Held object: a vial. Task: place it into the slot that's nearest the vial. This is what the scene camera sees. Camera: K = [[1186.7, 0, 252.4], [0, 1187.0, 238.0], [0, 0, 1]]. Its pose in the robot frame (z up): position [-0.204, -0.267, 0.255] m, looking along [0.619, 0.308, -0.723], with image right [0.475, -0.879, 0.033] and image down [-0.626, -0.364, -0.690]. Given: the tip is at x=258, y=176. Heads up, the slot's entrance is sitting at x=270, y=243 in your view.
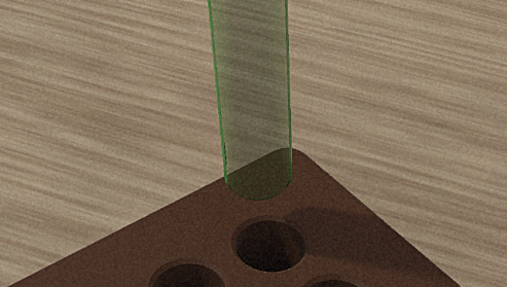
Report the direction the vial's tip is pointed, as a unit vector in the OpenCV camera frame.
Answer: [0.04, 0.62, 0.79]
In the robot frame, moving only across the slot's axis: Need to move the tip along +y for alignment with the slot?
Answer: No
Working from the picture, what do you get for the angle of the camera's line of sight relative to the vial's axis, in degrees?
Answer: 41 deg
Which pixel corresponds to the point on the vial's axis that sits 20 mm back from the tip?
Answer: x=253, y=95
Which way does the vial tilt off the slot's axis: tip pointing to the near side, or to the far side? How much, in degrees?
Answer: Far side, 6 deg
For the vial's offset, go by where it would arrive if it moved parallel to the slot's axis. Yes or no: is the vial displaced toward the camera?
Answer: No
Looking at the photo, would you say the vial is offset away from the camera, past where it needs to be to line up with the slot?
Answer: Yes
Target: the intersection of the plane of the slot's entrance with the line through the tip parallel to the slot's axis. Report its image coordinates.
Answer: x=256, y=225
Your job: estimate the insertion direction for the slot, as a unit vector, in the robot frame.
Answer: [0.00, 0.00, -1.00]
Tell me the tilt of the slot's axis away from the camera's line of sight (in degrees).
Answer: 44 deg
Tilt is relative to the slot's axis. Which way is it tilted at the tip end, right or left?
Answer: right
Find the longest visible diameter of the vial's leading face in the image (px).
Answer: 61 px
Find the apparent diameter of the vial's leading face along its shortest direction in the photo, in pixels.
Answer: 46 px
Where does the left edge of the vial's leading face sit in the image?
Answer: x=228, y=176
